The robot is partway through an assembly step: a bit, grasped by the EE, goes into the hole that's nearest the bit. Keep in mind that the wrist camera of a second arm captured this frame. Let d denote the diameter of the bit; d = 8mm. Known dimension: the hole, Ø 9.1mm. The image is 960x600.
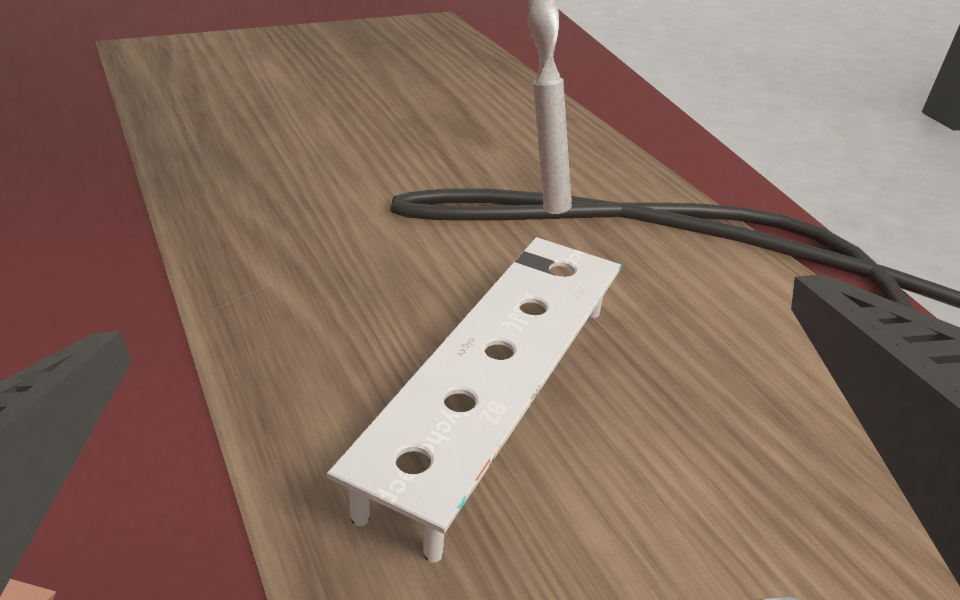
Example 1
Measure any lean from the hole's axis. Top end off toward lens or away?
away
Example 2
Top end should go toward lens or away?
toward
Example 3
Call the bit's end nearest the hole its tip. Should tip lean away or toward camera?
away
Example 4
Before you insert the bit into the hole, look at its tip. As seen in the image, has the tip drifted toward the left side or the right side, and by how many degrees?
The right side, 12 degrees
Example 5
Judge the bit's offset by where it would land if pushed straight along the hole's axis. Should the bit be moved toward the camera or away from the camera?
away from the camera
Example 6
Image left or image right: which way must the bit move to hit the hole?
Image left
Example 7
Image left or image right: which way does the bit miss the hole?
Image right
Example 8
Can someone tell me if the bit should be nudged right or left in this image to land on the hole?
It should be nudged left.
